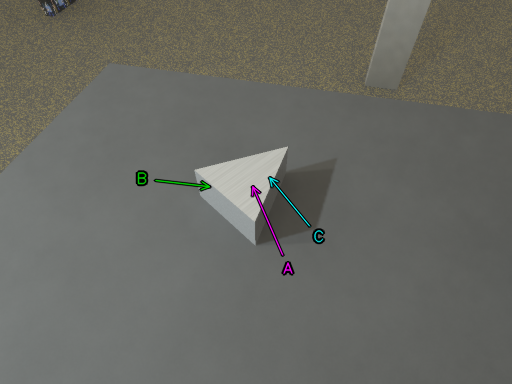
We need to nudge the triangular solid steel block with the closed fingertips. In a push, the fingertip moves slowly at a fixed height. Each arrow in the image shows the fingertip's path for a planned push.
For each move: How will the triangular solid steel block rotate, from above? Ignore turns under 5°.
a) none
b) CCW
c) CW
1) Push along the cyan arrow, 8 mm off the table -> b
